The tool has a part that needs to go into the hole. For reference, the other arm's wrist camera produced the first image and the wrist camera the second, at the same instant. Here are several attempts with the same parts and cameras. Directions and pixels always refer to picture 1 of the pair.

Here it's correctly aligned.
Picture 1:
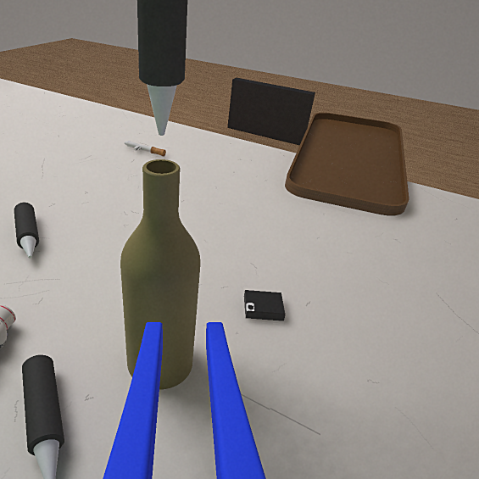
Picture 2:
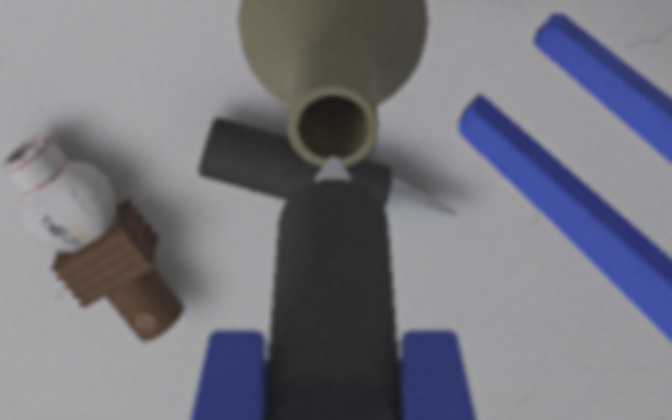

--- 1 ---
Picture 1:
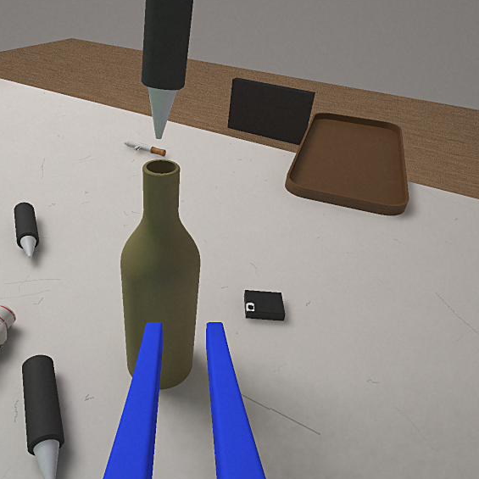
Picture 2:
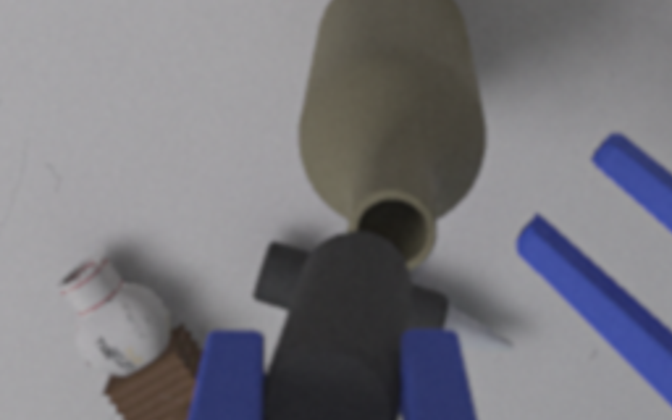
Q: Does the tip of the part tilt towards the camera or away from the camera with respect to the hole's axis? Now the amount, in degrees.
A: towards, 6 degrees
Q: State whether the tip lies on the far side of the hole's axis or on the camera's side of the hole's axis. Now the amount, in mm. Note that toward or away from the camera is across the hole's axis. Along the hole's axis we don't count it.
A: far side, 4 mm
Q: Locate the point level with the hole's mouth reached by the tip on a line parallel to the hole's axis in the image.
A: [158, 161]
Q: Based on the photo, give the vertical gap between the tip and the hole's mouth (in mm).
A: 10 mm

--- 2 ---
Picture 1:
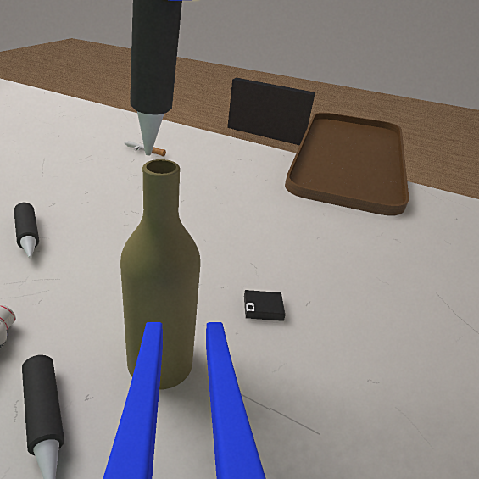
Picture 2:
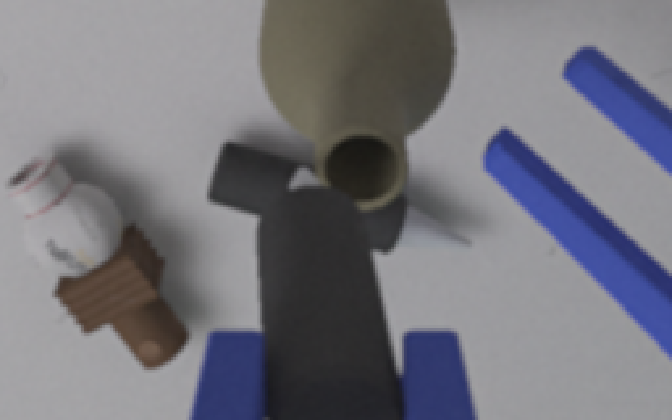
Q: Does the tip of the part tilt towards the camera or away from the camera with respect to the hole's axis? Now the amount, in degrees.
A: away, 3 degrees
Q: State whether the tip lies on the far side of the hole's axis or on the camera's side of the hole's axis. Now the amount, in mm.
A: far side, 7 mm
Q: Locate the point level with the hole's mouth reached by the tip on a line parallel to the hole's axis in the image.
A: [148, 158]
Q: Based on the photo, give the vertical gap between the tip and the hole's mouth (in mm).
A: 2 mm

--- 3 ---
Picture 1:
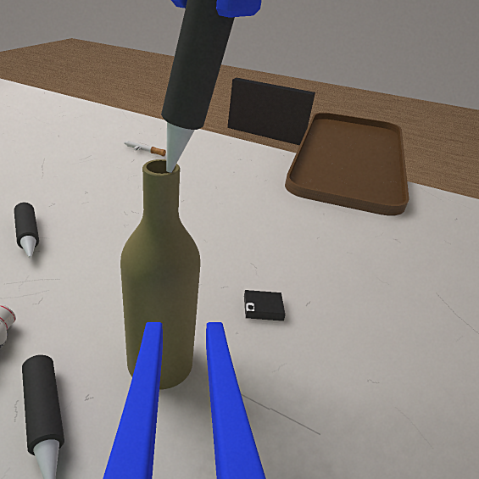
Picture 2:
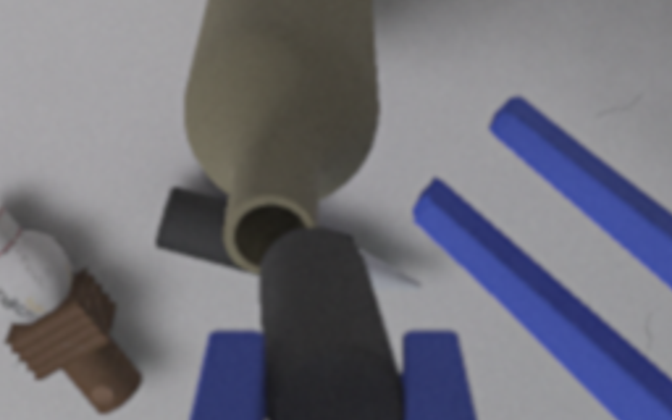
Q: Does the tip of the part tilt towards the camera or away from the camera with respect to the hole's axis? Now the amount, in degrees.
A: towards, 4 degrees
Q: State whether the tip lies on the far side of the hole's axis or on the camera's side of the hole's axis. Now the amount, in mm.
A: camera's side, 5 mm
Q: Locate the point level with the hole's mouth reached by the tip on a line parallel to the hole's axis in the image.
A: [169, 172]
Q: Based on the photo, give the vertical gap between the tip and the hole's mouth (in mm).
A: 0 mm

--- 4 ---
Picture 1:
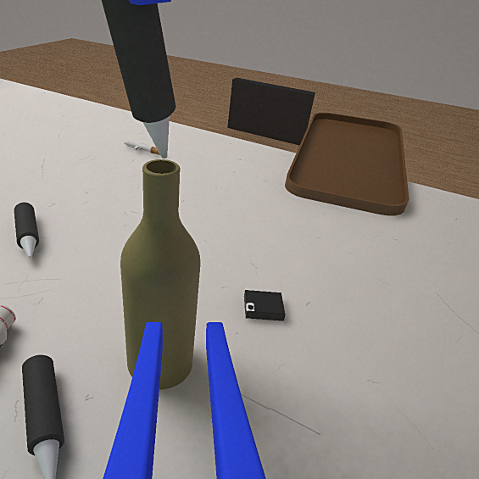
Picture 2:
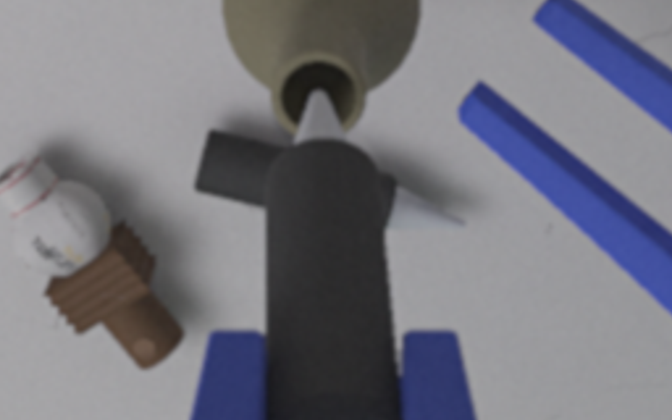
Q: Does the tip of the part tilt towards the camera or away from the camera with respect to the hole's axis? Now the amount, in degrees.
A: away, 10 degrees
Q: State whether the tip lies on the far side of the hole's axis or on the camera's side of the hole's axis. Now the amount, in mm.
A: far side, 1 mm
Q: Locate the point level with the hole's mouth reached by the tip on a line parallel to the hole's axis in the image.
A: [164, 166]
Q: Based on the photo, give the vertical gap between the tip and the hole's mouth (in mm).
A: 4 mm

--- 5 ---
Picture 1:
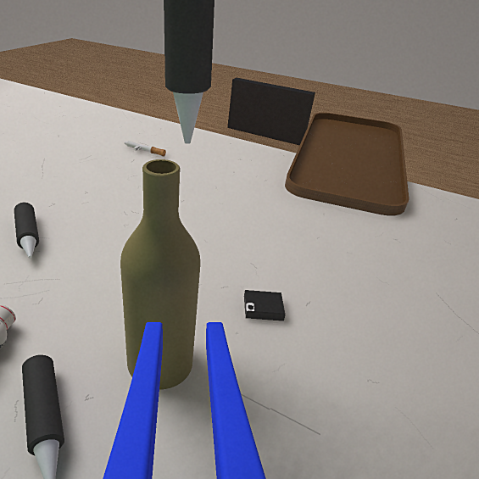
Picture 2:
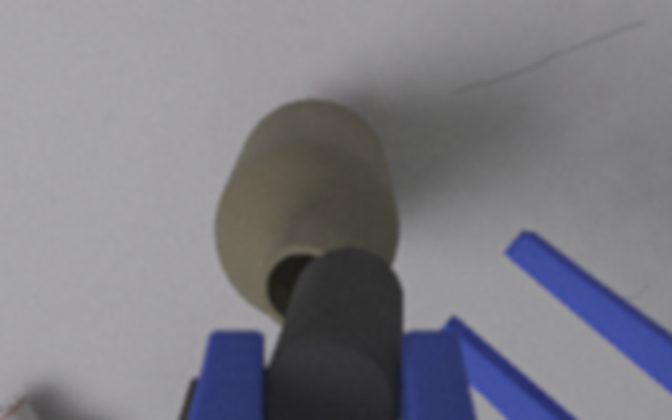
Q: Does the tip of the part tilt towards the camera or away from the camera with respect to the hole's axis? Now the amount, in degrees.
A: towards, 3 degrees
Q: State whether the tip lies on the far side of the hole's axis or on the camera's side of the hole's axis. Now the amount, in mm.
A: camera's side, 3 mm
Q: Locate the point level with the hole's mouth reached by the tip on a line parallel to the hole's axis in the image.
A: [186, 171]
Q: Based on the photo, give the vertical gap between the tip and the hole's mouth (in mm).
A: 12 mm
